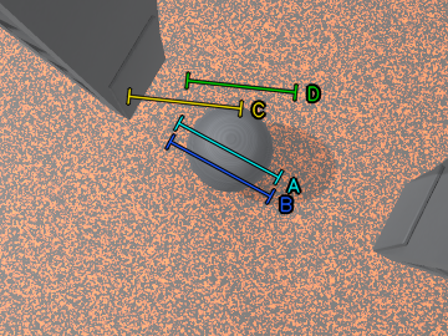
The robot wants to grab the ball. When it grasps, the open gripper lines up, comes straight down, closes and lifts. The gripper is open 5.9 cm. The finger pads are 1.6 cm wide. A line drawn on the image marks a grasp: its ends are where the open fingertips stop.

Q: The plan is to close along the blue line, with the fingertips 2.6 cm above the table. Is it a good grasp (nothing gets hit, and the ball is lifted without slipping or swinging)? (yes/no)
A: yes
